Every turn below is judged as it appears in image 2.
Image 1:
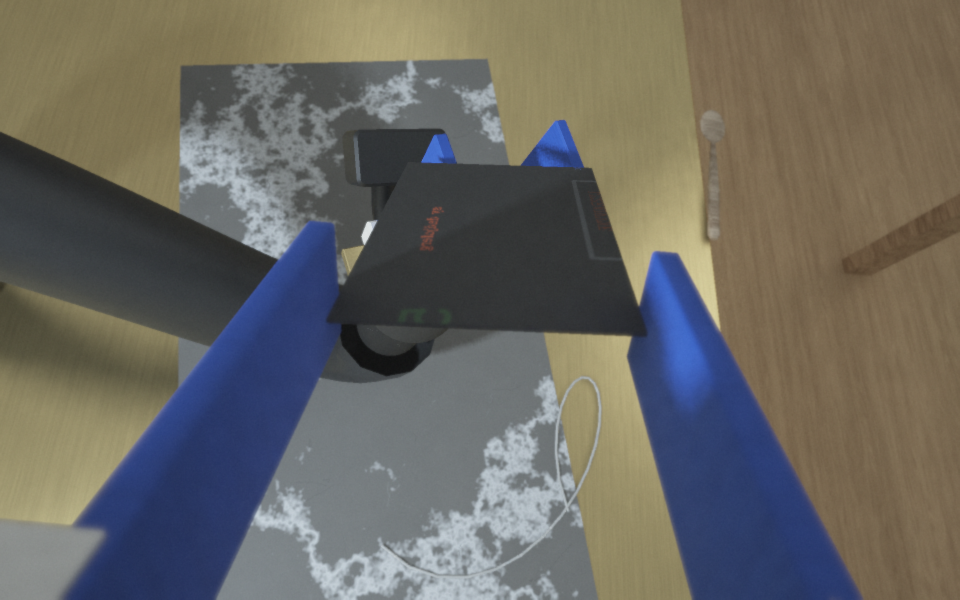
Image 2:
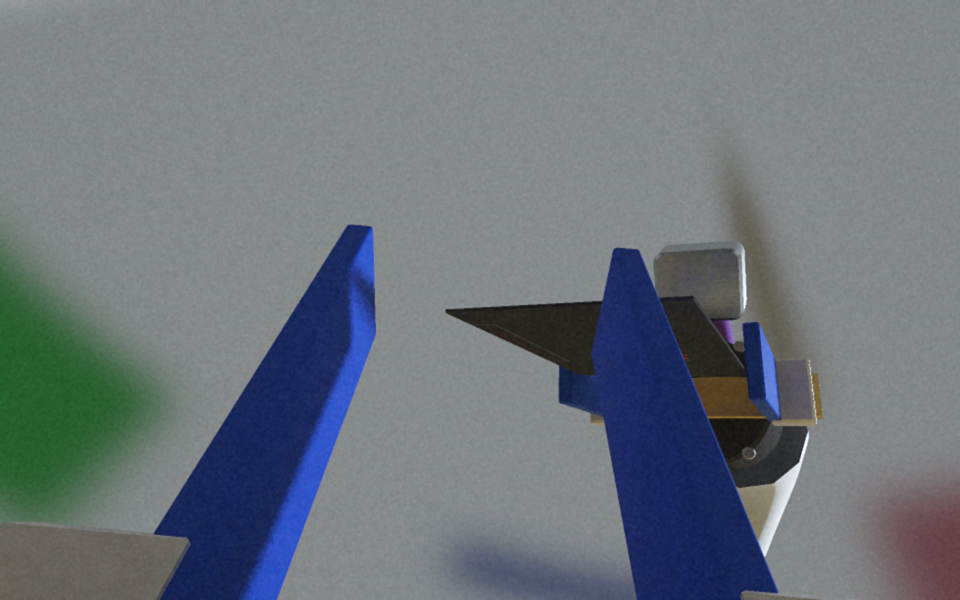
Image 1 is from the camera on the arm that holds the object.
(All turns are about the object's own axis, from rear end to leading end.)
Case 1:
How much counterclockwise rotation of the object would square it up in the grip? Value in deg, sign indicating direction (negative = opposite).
3
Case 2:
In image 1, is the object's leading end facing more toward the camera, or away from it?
Away
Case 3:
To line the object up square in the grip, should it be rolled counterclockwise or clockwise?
Counterclockwise
